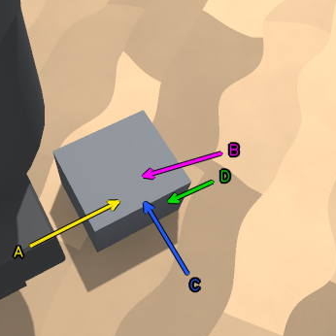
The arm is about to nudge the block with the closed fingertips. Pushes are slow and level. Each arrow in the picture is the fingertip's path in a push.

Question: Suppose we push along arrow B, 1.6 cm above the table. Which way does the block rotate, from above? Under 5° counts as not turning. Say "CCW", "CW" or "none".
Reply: none

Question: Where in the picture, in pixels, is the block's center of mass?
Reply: [120, 182]
